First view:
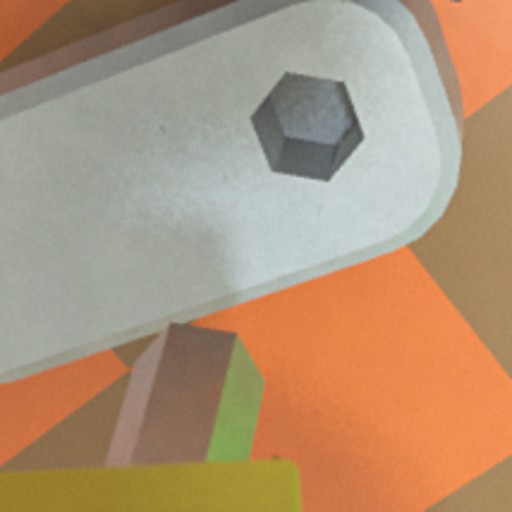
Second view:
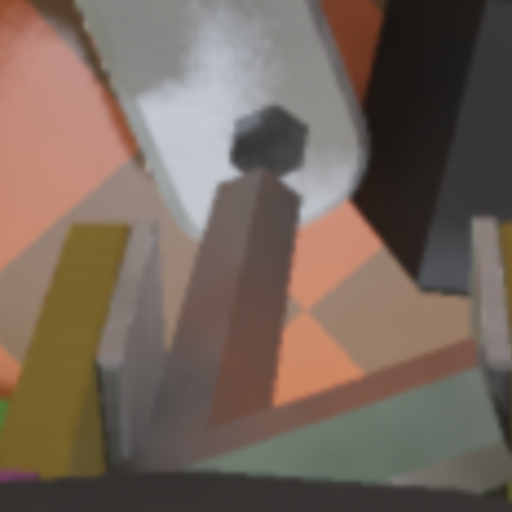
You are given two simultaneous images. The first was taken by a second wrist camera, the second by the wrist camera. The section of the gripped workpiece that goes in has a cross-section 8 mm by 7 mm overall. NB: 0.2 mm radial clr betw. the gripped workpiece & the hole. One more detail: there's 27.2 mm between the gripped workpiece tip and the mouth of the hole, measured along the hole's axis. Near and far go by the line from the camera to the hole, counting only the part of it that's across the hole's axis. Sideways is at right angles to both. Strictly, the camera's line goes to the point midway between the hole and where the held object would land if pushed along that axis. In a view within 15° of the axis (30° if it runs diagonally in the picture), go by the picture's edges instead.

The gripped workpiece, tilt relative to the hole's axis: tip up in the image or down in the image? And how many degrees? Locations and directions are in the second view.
Down, 2°
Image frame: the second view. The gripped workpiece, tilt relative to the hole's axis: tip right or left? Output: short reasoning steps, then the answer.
Tip at (257, 211)
30 mm back along its center line: (225, 360)
If it were straight, that would be at (358, 367)
The difference has a component of 128.6 px left
At about 14.88 px/mm, that's 128.6 / 14.88 = 8.6 mm
Its tail end leans asin(8.6 / 30) = 17° that way, so its tip points right
So: Right
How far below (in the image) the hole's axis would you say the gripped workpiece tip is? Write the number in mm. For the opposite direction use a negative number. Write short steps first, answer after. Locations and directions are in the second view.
Tip at (257, 211), hole at (268, 145)
Gap along the axis ≈ 27.2 mm
Pushed straight in, it lands at (193, 112)
Its miss has a component of 39.4 px up in the image
Scale that way ≈ 9.91 px/mm
Offset = 39.4 / 9.91 = 4.0 mm
So: -4.0
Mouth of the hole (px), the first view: (307, 127)
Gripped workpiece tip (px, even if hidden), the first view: (202, 366)
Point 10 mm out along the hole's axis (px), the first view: (292, 167)
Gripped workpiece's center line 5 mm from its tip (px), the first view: (187, 421)
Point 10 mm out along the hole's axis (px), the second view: (293, 178)
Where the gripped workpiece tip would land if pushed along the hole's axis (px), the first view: (257, 223)
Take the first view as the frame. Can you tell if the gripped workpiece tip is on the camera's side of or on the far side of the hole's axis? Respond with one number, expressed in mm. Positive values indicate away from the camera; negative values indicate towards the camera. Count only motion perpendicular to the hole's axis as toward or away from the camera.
8.2
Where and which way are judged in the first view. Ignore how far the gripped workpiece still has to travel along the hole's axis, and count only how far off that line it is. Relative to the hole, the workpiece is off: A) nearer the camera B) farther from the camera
B
